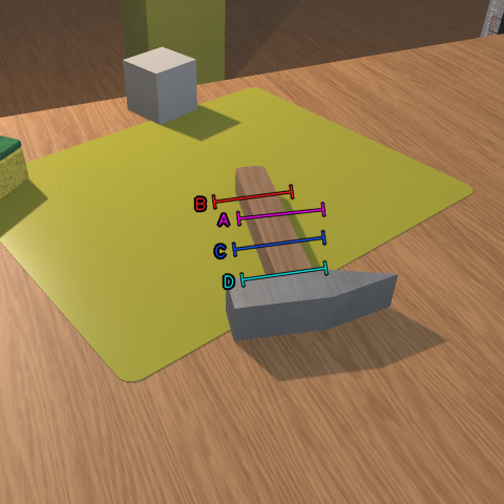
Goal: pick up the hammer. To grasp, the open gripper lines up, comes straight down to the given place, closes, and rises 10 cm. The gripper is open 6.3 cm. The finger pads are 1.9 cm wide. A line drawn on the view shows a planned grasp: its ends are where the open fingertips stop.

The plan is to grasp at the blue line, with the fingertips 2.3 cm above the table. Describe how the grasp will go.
The fingers miss it, and close on air.
